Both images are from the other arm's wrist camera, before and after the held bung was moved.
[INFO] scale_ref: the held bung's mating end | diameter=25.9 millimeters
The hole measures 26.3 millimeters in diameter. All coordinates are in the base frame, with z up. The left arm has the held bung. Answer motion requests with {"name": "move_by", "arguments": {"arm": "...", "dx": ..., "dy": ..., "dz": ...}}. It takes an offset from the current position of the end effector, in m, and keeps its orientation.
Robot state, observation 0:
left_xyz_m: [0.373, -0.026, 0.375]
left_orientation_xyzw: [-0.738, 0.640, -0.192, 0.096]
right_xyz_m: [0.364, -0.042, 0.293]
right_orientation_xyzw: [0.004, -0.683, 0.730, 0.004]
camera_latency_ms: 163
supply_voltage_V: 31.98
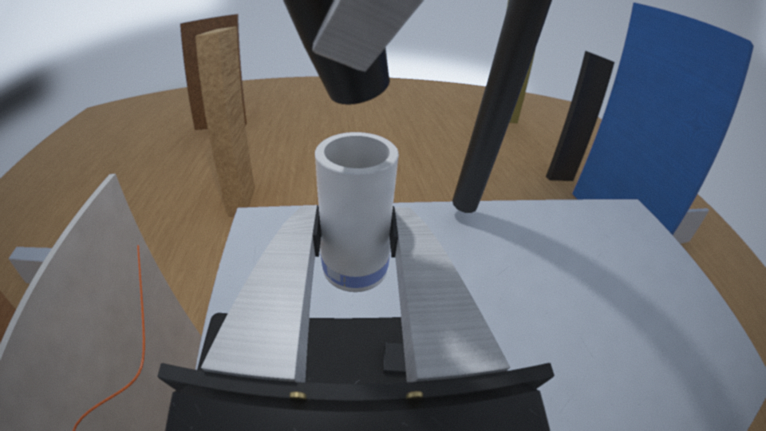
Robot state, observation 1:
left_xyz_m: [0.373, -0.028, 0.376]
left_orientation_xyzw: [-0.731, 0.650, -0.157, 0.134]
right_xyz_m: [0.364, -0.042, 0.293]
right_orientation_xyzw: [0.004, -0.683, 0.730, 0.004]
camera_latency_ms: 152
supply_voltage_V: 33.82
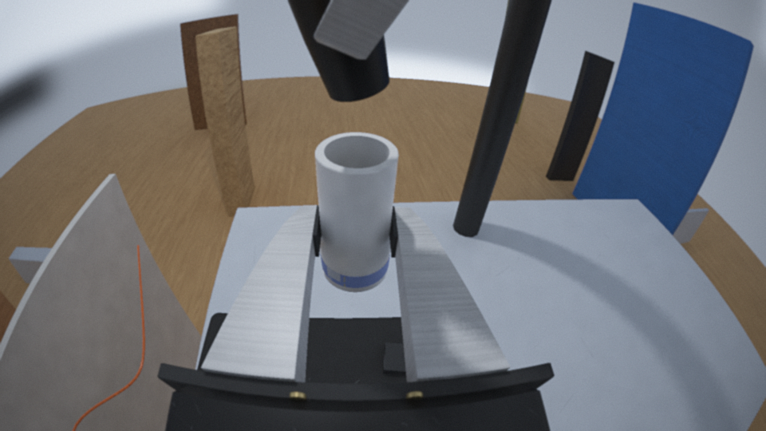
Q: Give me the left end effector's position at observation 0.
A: [0.373, -0.026, 0.375]
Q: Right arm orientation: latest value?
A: [0.004, -0.683, 0.730, 0.004]
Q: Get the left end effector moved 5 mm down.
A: {"name": "move_by", "arguments": {"arm": "left", "dx": 0.000, "dy": 0.000, "dz": -0.005}}
